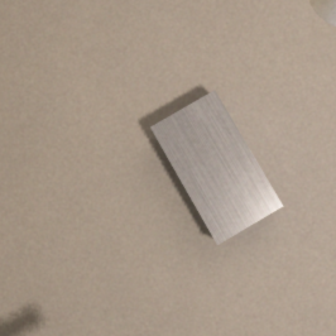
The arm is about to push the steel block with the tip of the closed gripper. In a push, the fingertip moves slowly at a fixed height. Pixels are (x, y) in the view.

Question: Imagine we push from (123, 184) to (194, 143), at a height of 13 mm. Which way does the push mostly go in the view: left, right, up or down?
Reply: right

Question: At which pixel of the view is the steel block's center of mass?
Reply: (217, 167)

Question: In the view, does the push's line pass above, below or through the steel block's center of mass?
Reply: Above it

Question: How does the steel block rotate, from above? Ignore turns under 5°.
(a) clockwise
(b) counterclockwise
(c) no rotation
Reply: a
